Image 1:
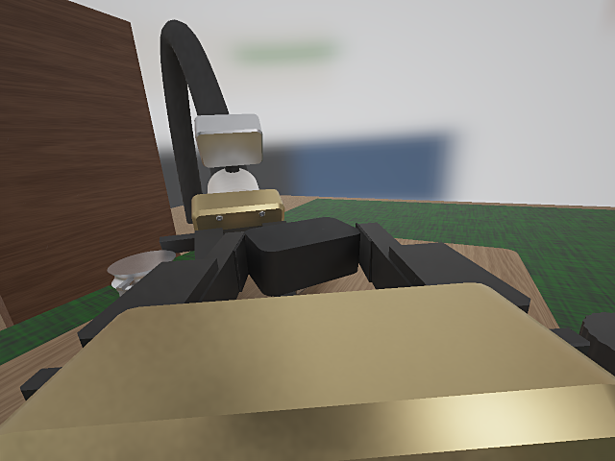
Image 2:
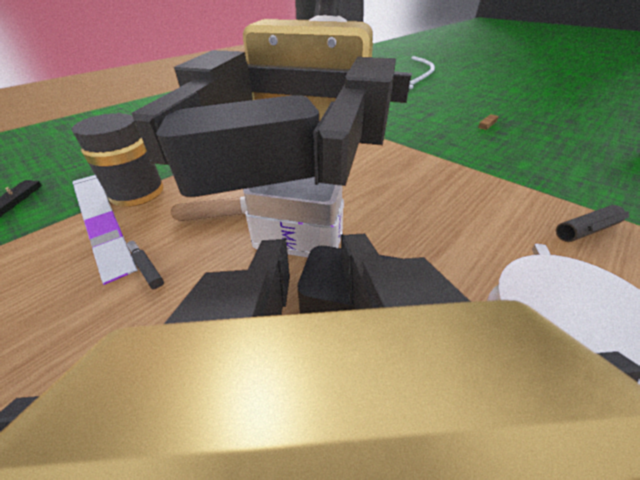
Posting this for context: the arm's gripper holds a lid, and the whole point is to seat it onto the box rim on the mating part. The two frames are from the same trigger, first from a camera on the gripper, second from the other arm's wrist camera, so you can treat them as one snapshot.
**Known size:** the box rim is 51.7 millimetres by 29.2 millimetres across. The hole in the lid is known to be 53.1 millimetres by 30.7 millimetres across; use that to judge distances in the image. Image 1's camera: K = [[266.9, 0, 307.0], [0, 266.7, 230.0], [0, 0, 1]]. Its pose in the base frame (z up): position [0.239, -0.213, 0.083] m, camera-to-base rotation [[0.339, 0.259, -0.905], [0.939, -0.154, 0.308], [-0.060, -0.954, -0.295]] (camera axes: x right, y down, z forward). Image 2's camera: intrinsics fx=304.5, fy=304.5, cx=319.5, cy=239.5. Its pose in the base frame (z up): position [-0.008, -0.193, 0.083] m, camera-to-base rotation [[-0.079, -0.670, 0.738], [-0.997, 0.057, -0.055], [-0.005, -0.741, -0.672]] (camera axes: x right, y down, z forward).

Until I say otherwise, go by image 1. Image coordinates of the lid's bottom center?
(303, 270)
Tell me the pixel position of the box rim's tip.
(294, 355)
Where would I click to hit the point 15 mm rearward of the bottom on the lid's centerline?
(303, 245)
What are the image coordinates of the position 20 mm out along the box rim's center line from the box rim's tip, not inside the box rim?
(290, 318)
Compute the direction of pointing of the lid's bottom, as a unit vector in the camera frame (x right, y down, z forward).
[-0.01, 0.94, 0.34]
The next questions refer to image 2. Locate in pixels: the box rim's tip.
(294, 184)
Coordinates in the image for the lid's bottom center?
(252, 169)
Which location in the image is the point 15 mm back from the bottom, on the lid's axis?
(244, 134)
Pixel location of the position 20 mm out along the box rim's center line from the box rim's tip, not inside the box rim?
(291, 151)
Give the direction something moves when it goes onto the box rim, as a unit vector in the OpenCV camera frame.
[0.01, 0.74, 0.67]
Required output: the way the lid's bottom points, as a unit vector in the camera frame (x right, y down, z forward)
[0.06, 0.78, 0.62]
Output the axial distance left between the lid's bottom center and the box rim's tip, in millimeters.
27.0
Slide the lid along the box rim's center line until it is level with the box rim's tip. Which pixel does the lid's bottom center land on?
(260, 219)
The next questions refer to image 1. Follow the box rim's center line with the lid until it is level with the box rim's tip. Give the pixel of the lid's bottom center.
(306, 312)
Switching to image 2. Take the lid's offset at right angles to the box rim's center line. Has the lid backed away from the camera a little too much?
No
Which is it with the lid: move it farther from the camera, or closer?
Move it farther from the camera, 28.5 mm.
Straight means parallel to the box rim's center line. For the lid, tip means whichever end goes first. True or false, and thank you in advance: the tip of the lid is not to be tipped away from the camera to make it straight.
False
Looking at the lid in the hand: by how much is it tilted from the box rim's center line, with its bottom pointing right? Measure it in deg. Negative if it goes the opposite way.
2.5
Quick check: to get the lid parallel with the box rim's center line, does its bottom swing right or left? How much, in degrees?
2.5° left
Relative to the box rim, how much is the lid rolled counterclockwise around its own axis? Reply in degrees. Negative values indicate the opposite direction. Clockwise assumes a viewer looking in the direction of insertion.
26.8
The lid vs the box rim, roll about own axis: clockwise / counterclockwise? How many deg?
26.8° counterclockwise
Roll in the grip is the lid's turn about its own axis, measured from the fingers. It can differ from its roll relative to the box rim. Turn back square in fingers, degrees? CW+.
+26.7°
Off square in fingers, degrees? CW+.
-26.7°
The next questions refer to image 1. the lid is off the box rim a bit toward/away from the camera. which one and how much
away, 33.4 mm
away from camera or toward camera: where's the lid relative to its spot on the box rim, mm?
away from camera, 33.4 mm
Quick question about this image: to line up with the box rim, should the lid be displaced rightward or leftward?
It should be displaced leftward.
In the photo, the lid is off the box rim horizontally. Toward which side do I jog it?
The left side
